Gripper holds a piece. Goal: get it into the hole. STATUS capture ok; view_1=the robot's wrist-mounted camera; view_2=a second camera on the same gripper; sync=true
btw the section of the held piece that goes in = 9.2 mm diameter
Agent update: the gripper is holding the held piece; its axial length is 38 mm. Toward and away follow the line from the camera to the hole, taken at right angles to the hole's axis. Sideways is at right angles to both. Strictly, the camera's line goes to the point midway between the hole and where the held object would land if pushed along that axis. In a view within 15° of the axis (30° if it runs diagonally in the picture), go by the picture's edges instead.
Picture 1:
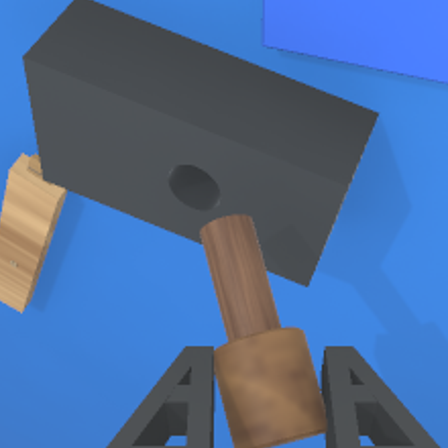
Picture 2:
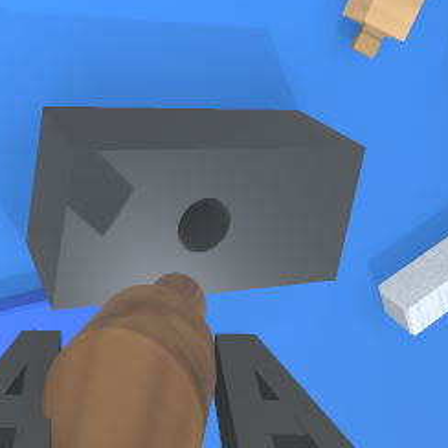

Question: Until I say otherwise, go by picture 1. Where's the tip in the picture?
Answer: (226, 226)
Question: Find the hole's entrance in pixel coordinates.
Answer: (194, 188)
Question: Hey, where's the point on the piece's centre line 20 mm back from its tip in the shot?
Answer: (255, 339)
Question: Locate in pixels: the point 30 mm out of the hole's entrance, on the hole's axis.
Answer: (123, 308)
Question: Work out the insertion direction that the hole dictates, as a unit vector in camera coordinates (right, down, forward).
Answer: [0.36, -0.81, 0.46]
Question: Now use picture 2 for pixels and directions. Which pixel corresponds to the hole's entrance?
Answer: (204, 225)
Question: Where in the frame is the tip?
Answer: (177, 304)
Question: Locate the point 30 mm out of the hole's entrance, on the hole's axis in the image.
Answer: (318, 348)
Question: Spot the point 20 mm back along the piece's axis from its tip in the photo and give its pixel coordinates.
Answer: (153, 350)
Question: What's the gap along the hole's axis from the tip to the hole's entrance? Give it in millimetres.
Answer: 11 mm
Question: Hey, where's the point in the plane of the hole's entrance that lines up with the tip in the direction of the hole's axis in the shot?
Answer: (148, 261)
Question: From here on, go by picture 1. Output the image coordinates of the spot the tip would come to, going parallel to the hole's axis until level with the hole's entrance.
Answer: (249, 183)
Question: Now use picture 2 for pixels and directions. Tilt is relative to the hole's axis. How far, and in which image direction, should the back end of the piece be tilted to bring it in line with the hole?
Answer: 14° to the right
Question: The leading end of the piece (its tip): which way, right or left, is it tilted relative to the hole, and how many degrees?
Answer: Right, 14°
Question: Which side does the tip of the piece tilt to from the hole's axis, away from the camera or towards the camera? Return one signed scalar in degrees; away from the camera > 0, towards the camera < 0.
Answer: +40
